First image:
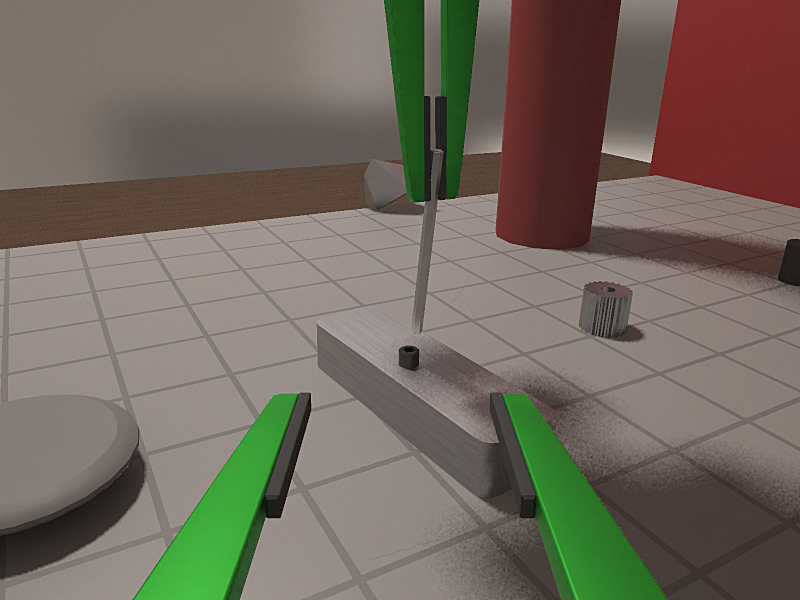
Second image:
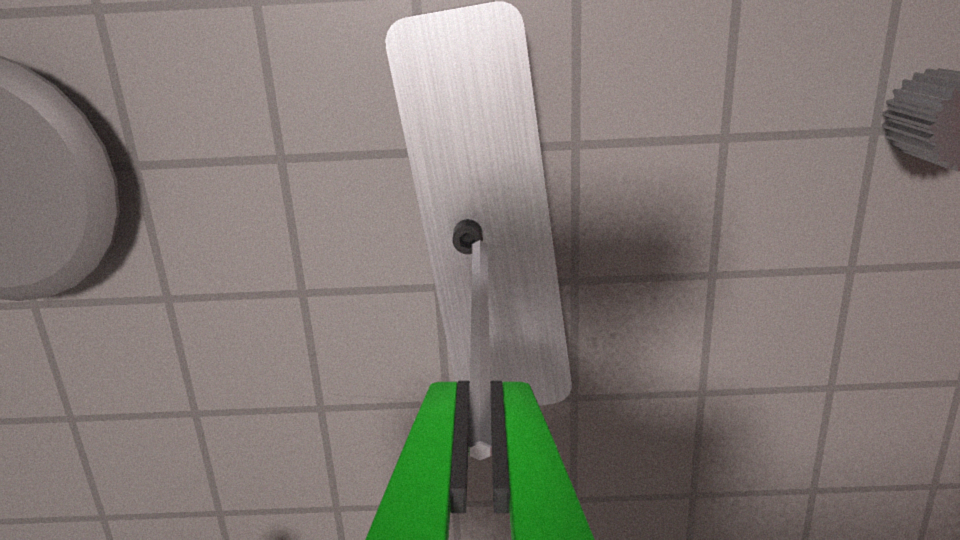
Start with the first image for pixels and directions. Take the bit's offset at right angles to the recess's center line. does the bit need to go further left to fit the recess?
yes

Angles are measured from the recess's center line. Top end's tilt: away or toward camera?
toward

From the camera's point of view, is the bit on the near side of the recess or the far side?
The far side.

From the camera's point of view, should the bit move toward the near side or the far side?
Toward the near side.

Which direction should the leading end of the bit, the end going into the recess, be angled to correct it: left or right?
right

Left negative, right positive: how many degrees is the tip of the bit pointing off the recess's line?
-4°

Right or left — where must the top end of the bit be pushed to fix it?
It must be pushed to the left.

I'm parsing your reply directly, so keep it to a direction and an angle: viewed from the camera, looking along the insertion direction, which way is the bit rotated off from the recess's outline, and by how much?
clockwise 9°

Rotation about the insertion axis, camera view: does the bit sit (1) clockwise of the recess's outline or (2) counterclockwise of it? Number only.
1
